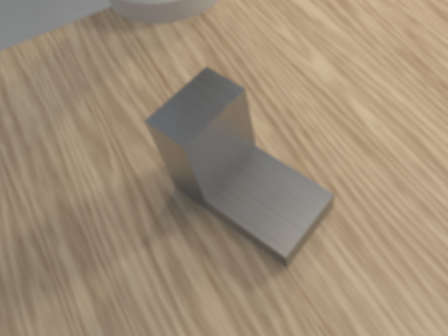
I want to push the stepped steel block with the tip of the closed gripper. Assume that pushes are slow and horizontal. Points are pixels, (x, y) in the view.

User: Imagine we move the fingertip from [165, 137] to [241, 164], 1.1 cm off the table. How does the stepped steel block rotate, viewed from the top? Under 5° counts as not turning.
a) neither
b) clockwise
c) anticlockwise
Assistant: b
